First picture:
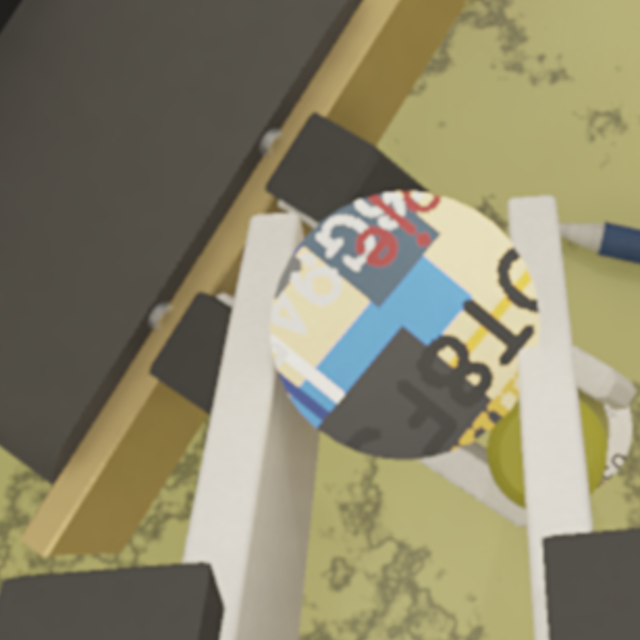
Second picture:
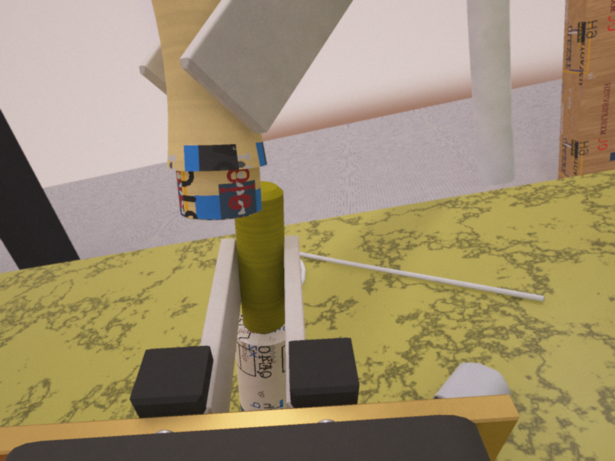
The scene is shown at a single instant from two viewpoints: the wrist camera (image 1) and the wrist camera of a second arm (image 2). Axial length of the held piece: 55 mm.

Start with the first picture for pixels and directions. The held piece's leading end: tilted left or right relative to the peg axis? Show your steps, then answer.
Leading end at (413, 305)
50 mm back along its center line: (407, 323)
If it were straight, that would be at (332, 287)
The difference has a component of 74.6 px right
At about 10.14 px/mm, that's 74.6 / 10.14 = 7.4 mm
Its back end leans asin(7.4 / 50) = 9° that way, so its leading end points left
Answer: Left
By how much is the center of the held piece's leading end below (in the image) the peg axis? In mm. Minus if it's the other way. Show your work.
Leading end at (413, 305), peg at (546, 452)
Gap along the axis ≈ 1.8 mm
Pushed straight on, it lands at (415, 305)
Its miss has a component of 146.9 px toward the top of the picture
Scale that way ≈ 7.34 px/mm
Offset = 146.9 / 7.34 = 20.0 mm
Answer: -20.0
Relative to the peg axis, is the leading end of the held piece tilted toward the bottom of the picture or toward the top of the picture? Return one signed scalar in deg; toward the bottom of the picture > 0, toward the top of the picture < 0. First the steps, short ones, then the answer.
Leading end at (413, 305)
50 mm back along its center line: (407, 323)
If it were straight, that would be at (332, 287)
The difference has a component of 35.7 px toward the bottom of the picture
At about 10.23 px/mm, that's 35.7 / 10.23 = 3.5 mm
Its back end leans asin(3.5 / 50) = 4° that way, so its leading end points toward the top of the picture
Answer: -4
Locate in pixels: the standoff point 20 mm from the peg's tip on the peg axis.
(537, 466)
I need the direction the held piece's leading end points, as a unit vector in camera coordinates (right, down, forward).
[-0.11, 0.04, 0.99]
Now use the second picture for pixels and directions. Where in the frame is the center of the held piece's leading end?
(222, 211)
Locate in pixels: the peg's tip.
(257, 186)
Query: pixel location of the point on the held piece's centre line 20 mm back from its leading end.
(215, 133)
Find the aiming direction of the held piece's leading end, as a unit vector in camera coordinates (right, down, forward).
[0.02, 0.96, 0.26]
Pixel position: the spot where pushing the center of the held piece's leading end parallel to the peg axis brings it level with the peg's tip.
(222, 217)
